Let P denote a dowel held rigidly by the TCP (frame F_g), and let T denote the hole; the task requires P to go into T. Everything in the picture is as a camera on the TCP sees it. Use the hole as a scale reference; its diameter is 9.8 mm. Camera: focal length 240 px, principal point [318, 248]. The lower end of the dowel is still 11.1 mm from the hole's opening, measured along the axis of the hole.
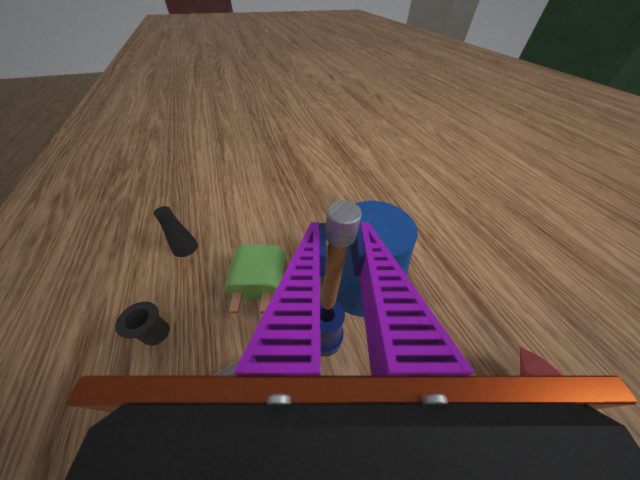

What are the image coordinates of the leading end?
[327, 305]

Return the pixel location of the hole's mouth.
[326, 314]

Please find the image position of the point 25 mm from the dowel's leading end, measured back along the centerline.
[331, 282]

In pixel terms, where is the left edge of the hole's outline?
[318, 313]

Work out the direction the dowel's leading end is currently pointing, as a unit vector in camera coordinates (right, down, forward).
[-0.05, 0.63, 0.78]

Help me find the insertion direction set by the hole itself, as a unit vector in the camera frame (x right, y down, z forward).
[-0.01, 0.64, 0.77]

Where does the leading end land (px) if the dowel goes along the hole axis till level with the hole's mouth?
[326, 313]

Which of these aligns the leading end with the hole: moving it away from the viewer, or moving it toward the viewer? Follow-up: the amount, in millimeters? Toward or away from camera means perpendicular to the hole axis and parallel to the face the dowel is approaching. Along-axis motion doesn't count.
0 mm

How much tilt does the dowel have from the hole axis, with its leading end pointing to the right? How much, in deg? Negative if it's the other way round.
-2

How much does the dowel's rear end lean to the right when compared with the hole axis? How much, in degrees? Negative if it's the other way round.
2
